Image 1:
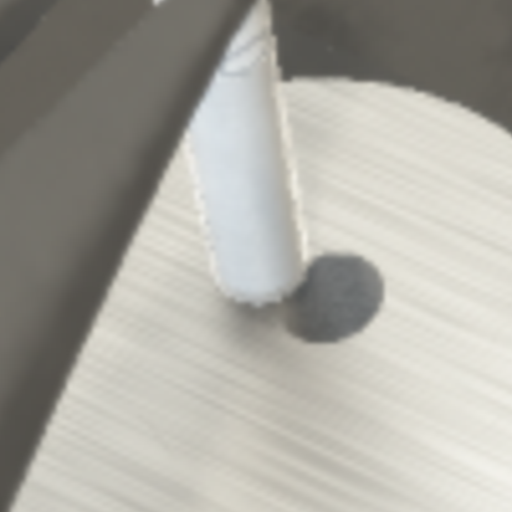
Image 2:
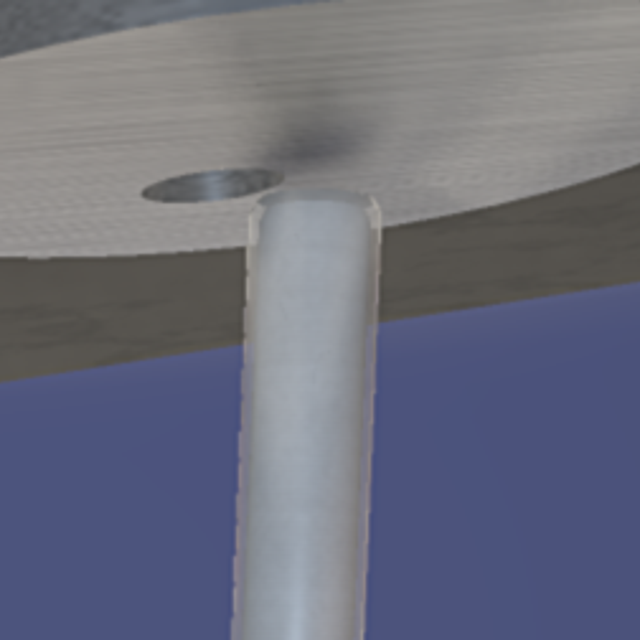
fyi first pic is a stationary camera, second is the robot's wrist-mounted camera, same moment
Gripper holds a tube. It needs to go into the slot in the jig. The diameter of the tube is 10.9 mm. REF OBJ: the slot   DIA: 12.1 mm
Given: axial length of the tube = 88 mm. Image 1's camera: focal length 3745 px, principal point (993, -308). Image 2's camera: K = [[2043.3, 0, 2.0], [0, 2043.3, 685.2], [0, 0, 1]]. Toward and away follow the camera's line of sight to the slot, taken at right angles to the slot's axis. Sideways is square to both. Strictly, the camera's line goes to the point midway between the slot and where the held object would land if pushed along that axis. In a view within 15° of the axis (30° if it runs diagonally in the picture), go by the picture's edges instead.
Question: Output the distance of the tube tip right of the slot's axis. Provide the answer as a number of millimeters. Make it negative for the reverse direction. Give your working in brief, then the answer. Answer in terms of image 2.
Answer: Tip at (315, 201), slot at (212, 186)
Gap along the axis ≈ 2.1 mm
Pushed straight in, it lands at (313, 176)
Its miss has a component of 101.8 px right
Scale that way ≈ 12.1 px/mm
Offset = 101.8 / 12.1 = 8.4 mm
Answer: +8.4

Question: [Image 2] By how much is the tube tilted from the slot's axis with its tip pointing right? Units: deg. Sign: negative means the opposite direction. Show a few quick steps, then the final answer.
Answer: Tip at (315, 201)
30 mm back along its center line: (300, 561)
If it were straight, that would be at (346, 559)
The difference has a component of 45.3 px left
At about 12.08 px/mm, that's 45.3 / 12.08 = 3.7 mm
Its tail end leans asin(3.7 / 30) = 7° that way, so its tip points right
Answer: +7
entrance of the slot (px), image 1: (330, 297)
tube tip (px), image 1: (260, 265)
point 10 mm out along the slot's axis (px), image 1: (312, 246)
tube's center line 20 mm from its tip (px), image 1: (242, 167)
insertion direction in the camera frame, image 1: [0.07, 0.68, 0.73]
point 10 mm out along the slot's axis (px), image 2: (222, 305)
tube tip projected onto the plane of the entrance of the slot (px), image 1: (264, 276)
